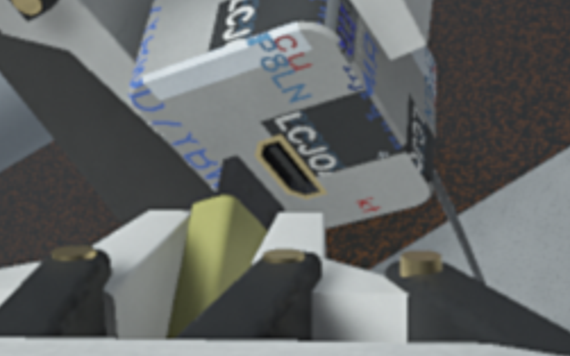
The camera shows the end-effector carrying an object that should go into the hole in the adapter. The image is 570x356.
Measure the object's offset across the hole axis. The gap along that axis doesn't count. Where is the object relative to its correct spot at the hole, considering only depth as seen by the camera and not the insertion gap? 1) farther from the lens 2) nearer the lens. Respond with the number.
2
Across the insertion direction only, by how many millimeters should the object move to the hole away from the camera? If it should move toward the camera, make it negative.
+7.7 mm
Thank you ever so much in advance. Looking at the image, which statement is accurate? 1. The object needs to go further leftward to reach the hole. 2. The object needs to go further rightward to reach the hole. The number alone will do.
2
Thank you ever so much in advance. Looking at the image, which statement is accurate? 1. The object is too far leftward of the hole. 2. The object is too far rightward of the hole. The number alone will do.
1
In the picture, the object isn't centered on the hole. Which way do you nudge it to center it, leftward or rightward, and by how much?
Rightward, 5.7 mm
